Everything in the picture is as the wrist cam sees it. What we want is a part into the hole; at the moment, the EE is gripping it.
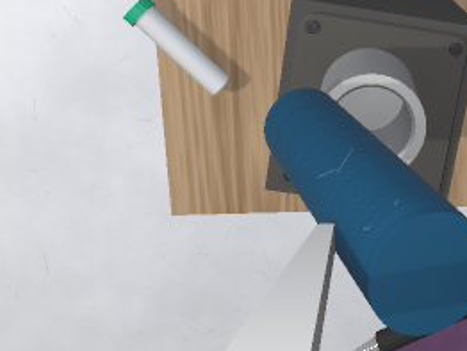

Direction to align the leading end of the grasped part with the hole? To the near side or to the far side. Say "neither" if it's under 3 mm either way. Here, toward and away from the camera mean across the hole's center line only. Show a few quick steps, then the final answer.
Leading end at [304, 127], hole at [371, 127]
Gap along the axis ≈ 5.3 mm
Pushed straight in, it lands at [304, 122]
Its miss has a component of 2.4 px to the near side
Scale that way ≈ 2.78 px/mm
Offset = 2.4 / 2.78 = 0.9 mm
Answer: neither
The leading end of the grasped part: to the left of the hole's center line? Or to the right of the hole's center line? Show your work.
Leading end at [304, 127], hole at [371, 127]
Gap along the axis ≈ 5.3 mm
Pushed straight in, it lands at [304, 122]
Its miss has a component of 66.5 px left
Scale that way ≈ 2.91 px/mm
Offset = 66.5 / 2.91 = 22.9 mm
Answer: Left
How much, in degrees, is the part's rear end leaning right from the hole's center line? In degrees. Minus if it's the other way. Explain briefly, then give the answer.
Leading end at [304, 127]
50 mm back along its center line: [351, 181]
If it were straight, that would be at [292, 186]
The difference has a component of 58.3 px right
At about 3.73 px/mm, that's 58.3 / 3.73 = 15.6 mm
Its rear end leans asin(15.6 / 50) = 18° that way, so its leading end points left
Answer: 18
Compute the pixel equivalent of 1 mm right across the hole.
2.9
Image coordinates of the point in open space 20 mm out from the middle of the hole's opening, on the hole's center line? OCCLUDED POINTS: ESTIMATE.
[373, 147]
